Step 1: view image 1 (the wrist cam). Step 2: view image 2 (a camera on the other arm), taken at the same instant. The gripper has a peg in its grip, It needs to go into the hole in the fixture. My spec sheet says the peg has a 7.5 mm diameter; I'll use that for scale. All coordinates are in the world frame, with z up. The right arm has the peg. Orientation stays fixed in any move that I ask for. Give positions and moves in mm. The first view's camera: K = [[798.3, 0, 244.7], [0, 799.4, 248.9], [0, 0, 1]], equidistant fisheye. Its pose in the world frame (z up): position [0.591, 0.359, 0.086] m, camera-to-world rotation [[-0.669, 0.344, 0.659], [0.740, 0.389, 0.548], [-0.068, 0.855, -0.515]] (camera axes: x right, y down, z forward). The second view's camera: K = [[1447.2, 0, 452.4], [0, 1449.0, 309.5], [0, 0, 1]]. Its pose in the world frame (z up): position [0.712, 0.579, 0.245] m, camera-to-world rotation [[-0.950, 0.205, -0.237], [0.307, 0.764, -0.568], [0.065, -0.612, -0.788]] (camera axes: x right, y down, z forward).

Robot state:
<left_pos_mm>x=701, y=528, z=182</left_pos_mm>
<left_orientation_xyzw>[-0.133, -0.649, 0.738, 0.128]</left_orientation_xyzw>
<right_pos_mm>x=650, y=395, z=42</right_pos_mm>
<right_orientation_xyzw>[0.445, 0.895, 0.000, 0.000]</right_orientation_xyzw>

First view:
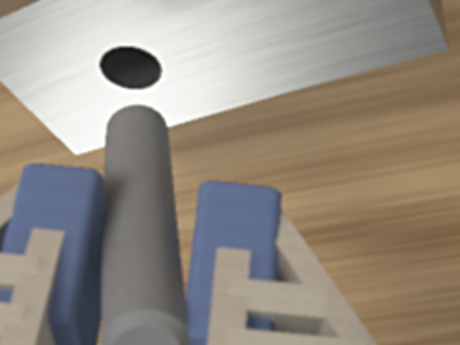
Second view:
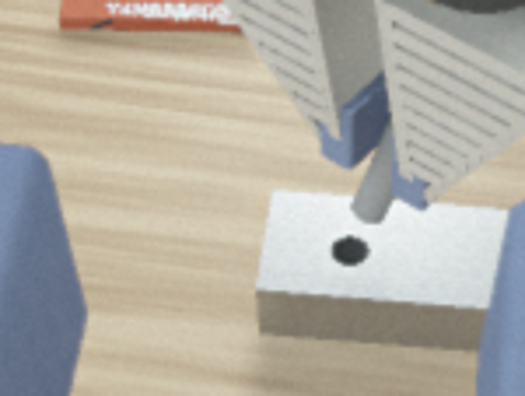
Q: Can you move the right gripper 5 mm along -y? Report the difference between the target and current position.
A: x=0, y=-5, z=0
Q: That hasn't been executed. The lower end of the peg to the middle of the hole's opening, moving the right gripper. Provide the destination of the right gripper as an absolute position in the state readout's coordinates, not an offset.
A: x=653, y=394, z=31
